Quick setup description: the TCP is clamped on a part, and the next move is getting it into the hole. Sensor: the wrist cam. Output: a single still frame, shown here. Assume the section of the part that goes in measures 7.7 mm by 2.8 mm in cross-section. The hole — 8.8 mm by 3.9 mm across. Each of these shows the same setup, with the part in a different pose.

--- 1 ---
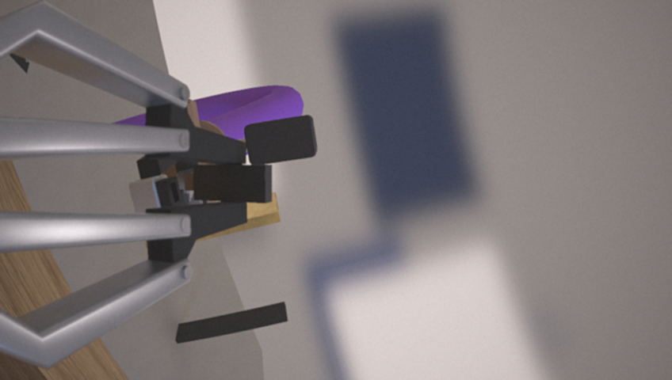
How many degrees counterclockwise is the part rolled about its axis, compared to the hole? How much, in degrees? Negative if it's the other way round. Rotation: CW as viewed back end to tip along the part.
-10

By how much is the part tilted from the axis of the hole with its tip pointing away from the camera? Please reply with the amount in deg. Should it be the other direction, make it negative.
-3

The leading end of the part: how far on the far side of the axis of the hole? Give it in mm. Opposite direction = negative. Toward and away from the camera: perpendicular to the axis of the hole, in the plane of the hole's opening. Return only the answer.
1

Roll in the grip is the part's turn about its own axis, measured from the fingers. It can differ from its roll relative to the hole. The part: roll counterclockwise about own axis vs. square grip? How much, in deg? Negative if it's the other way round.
4

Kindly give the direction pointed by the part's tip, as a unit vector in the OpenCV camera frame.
[-0.97, -0.03, 0.22]

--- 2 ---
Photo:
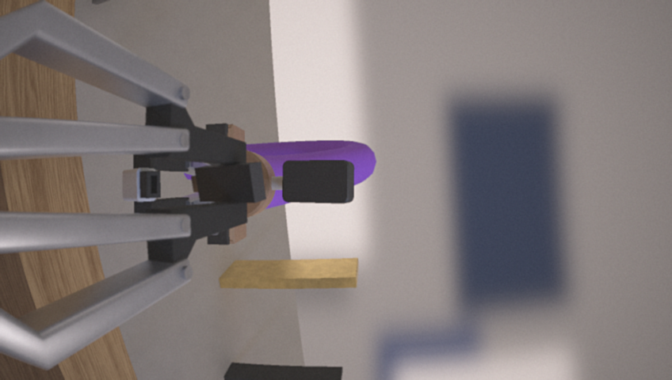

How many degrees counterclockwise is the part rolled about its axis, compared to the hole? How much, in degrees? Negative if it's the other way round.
11

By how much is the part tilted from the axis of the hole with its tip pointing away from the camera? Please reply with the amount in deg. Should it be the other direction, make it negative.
0

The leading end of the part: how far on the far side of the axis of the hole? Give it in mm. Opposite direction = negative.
9

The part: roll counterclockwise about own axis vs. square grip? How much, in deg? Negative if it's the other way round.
11

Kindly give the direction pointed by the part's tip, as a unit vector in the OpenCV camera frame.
[-0.86, 0.00, 0.51]

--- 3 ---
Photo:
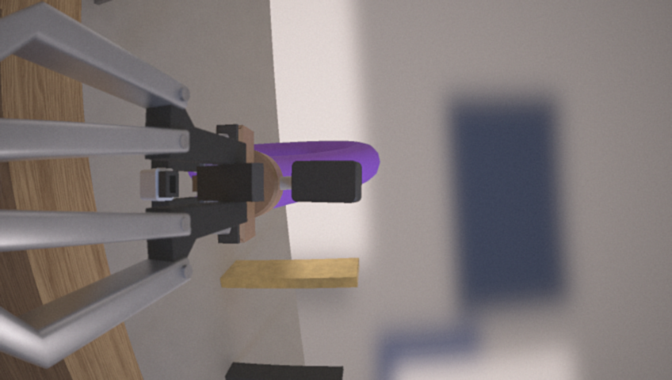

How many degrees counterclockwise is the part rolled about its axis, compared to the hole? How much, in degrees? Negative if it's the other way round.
0

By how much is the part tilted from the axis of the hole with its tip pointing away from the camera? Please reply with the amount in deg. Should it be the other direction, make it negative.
0

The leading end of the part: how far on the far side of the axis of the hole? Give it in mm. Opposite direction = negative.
0

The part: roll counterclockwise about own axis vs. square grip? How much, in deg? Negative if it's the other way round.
0

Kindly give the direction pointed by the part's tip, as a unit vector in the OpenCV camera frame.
[-0.86, 0.00, 0.51]

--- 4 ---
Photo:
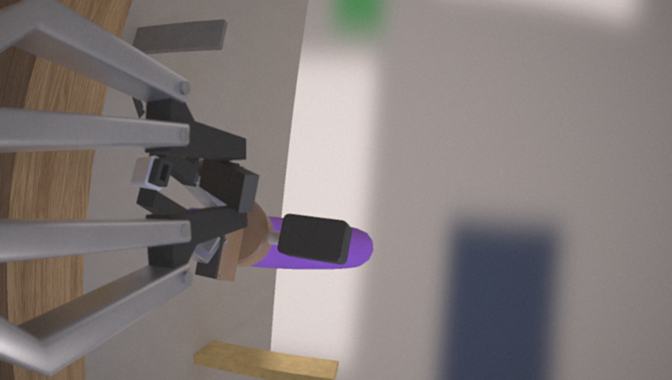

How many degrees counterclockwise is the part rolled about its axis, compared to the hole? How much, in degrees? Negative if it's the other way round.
19

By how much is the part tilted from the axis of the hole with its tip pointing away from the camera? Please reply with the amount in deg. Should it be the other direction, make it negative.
12

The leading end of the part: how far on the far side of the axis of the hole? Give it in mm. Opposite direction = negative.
4

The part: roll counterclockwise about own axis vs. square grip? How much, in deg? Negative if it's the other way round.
-2

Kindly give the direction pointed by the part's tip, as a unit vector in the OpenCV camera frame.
[-0.72, -0.30, 0.63]

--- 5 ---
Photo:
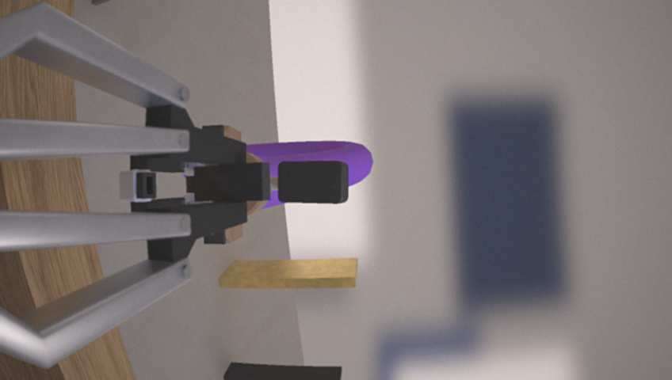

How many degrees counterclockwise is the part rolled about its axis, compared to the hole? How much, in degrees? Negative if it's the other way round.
0

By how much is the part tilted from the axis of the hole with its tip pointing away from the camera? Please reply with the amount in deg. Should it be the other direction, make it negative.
-13

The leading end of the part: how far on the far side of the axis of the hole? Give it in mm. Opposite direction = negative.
3

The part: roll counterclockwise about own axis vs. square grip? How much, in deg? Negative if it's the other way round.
0

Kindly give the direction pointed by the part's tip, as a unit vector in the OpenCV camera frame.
[-0.95, 0.02, 0.30]

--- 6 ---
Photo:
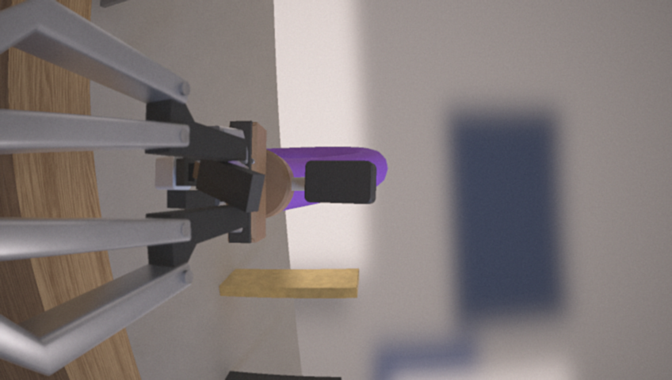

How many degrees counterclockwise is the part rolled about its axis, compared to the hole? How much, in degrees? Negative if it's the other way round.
2

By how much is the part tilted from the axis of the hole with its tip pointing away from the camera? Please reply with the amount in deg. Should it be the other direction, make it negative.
3

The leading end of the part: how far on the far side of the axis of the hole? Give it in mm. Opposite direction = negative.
-1

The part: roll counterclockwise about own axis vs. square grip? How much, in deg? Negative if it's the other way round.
0

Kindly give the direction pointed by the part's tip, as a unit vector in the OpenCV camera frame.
[-0.81, -0.27, 0.51]

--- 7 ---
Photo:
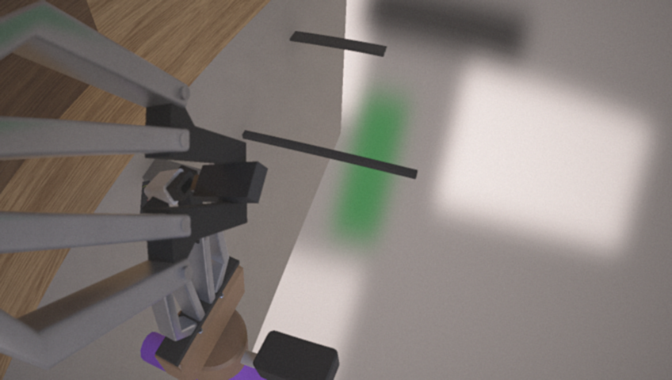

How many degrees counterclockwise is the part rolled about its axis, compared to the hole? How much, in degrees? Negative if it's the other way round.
28

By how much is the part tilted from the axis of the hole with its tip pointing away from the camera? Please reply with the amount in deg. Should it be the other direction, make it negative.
4

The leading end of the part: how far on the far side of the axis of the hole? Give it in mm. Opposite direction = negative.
0

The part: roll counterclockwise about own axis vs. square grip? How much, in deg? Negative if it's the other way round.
-24

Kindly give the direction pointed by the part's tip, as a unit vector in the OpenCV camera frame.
[-0.86, 0.00, 0.51]

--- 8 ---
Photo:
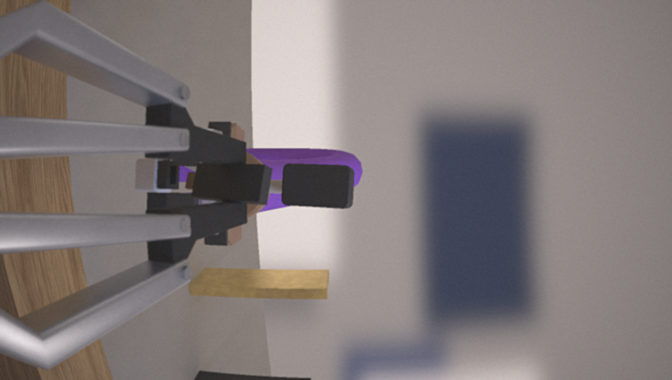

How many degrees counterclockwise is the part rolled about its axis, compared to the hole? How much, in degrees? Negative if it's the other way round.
-11

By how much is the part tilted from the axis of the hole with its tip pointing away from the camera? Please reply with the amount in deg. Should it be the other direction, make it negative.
-8

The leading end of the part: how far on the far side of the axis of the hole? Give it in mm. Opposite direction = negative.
2

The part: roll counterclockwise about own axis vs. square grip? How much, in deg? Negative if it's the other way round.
-14

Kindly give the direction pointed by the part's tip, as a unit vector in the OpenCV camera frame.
[-0.95, -0.05, 0.31]
